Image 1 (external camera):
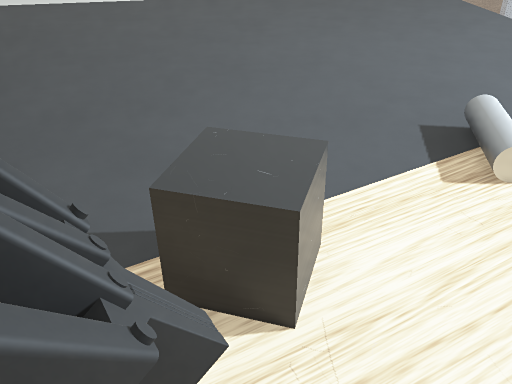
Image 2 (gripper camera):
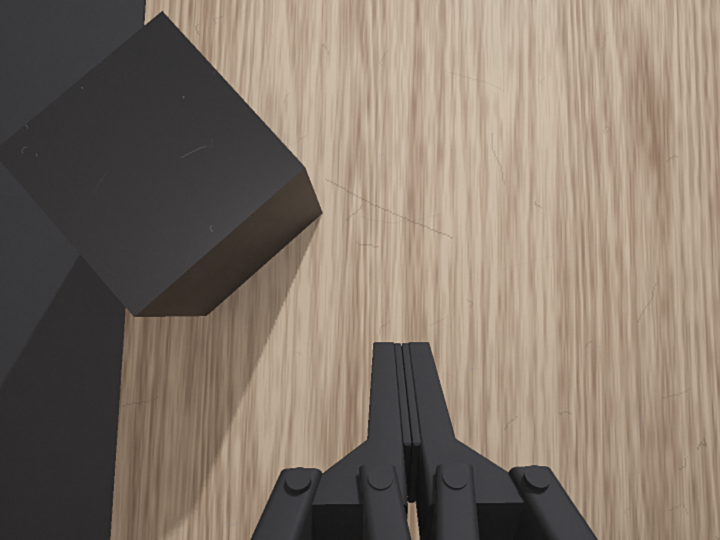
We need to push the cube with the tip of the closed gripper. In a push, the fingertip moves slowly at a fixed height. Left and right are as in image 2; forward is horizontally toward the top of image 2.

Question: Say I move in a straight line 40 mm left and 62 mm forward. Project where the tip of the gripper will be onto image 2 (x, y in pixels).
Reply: (255, 147)

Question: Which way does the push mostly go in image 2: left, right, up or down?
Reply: up

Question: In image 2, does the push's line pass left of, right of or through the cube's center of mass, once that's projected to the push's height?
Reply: Right of it

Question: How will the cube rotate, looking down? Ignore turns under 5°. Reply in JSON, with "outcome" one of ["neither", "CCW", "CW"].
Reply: {"outcome": "CCW"}
